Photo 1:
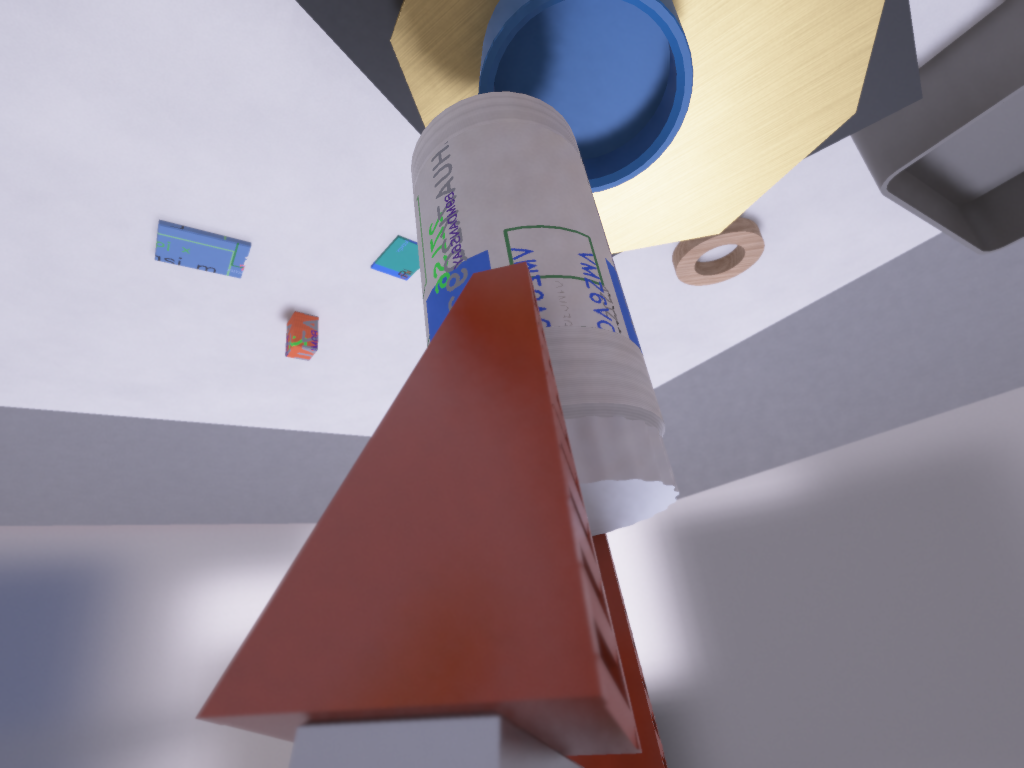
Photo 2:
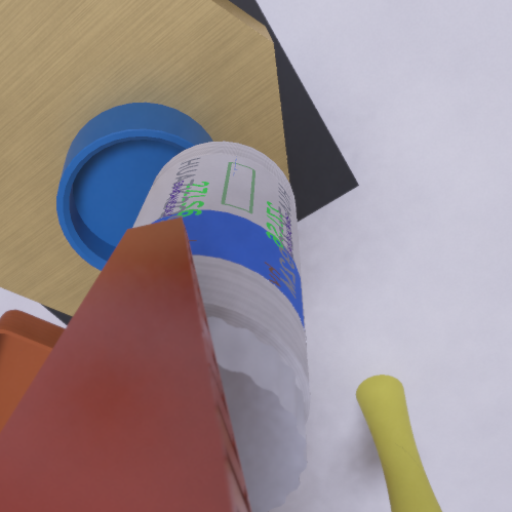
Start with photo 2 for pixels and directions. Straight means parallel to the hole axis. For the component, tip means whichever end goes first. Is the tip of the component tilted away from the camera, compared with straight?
Yes
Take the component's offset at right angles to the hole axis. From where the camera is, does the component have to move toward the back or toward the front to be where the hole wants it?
back
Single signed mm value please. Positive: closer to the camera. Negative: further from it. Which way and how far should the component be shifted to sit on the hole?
-8.1
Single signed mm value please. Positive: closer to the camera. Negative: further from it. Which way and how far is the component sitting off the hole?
8.1
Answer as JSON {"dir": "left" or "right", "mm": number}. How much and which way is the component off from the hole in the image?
{"dir": "right", "mm": 26.9}
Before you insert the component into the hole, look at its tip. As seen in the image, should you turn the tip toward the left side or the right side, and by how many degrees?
The left side, 9.0 degrees
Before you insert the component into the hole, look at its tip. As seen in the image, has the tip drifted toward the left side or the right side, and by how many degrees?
The right side, 9.0 degrees
